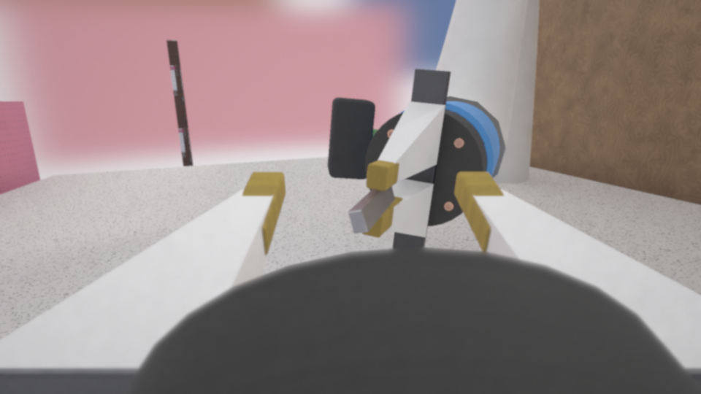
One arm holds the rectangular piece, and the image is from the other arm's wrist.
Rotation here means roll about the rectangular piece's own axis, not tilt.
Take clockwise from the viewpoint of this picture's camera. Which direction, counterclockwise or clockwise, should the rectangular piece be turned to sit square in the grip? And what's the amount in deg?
clockwise, 20°
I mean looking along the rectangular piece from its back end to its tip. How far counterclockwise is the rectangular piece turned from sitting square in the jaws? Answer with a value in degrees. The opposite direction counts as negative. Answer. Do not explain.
-20
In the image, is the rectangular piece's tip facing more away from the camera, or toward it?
toward
